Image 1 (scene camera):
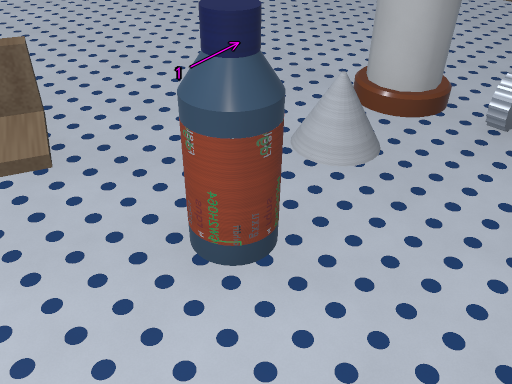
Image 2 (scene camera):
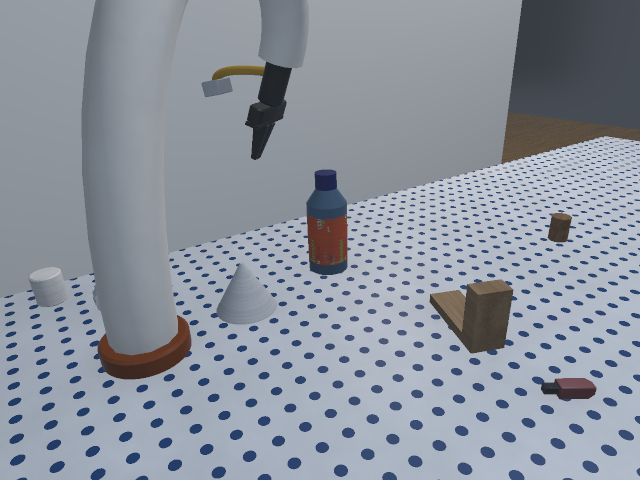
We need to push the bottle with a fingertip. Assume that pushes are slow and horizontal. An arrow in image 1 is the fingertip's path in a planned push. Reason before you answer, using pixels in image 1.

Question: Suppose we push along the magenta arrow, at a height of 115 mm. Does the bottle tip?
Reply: Center of mass: [232, 154]
Path: [190, 66] to [238, 42]
The push is 115 mm up, and the edge of the base is 27 mm past the center of mass.
Tipping takes table friction over about 0.2, and most tables have more.
Answer: Yes
